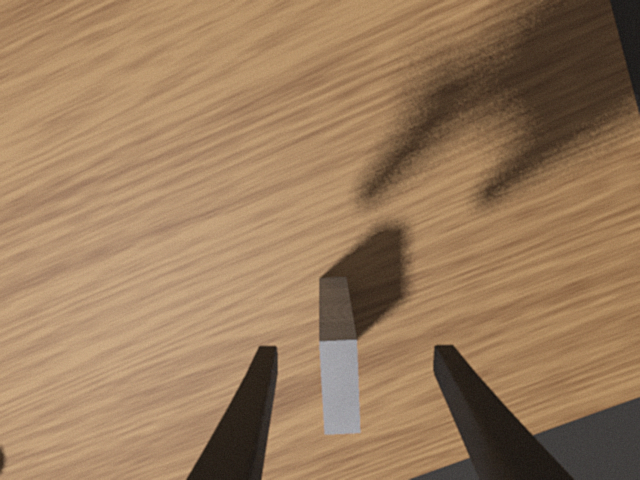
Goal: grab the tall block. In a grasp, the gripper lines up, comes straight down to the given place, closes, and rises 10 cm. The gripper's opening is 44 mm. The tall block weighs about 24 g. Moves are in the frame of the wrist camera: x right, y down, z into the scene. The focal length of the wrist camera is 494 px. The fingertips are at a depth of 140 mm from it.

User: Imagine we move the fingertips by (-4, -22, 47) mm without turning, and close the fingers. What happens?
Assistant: The fingers miss it, and close on air.

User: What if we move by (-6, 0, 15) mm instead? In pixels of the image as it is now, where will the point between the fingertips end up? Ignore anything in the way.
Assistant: (333, 346)

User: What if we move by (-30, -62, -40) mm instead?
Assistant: (221, 97)

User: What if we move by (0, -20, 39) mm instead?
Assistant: (348, 277)

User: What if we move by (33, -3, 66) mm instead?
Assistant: (424, 312)

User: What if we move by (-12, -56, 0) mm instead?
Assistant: (313, 160)

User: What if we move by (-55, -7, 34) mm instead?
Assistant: (193, 315)

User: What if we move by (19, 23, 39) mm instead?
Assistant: (400, 396)
